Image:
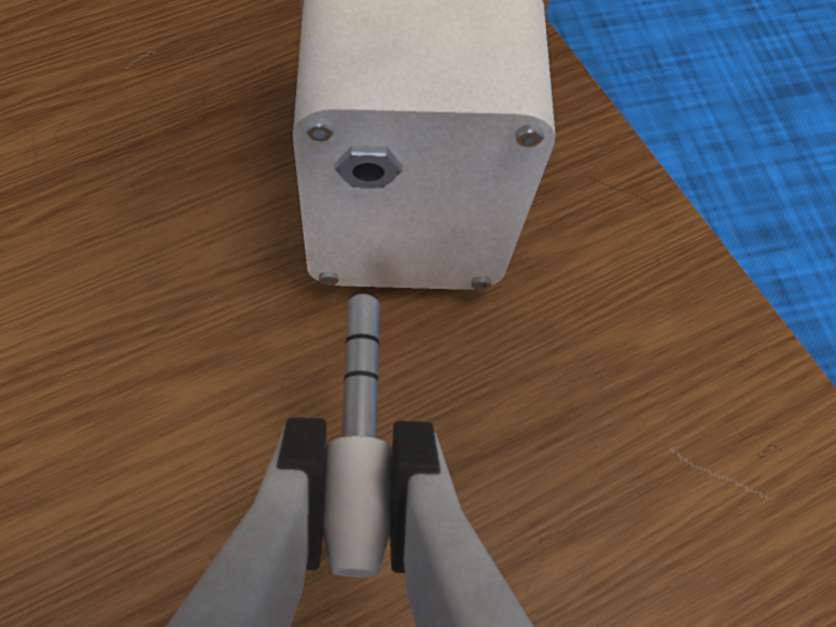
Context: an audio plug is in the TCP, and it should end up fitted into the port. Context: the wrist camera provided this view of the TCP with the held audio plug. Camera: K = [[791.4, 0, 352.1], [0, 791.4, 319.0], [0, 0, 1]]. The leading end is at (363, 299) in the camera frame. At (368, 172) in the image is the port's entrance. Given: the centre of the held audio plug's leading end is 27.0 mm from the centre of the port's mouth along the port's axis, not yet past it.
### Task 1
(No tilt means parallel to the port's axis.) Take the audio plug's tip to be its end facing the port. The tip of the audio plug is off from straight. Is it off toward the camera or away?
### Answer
away
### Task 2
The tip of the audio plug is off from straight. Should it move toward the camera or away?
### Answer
toward
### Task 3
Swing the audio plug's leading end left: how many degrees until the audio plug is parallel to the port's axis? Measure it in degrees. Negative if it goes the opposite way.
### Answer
0
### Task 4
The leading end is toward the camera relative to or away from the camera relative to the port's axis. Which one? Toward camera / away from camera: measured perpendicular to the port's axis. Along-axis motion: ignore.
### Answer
Away
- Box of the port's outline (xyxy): [352, 162, 384, 181]
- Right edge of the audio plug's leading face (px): (374, 299)
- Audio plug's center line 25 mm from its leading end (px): (359, 420)
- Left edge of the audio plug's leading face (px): (352, 299)
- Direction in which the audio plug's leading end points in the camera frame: [0.03, -0.89, 0.46]
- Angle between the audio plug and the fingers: 44°
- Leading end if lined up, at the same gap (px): (364, 290)
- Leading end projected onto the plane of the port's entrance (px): (367, 183)
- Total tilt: 3°
